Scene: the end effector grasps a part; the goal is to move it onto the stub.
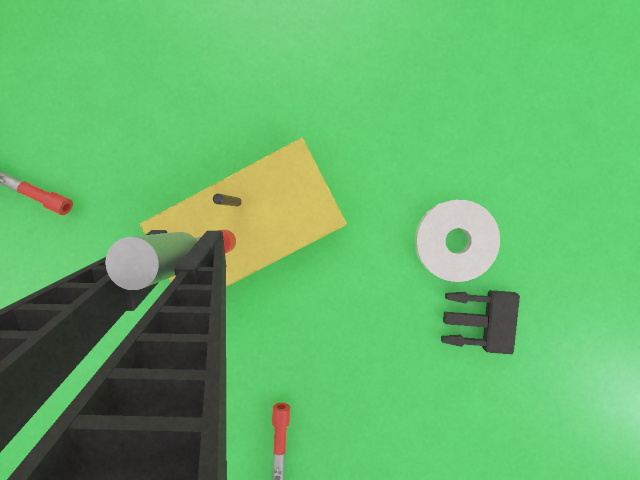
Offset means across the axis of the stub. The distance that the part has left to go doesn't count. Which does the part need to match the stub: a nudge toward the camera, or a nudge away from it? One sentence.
It needs a nudge away from the camera.
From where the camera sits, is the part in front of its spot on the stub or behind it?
in front
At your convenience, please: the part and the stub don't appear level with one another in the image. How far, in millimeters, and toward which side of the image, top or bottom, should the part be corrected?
Toward the top, 19.8 mm
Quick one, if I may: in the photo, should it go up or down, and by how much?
Up, 19.8 mm
